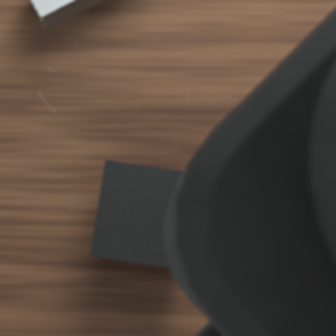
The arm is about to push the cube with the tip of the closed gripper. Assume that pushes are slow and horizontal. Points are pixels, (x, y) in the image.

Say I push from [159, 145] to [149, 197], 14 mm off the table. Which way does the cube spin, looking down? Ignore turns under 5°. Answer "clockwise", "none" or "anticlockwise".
none
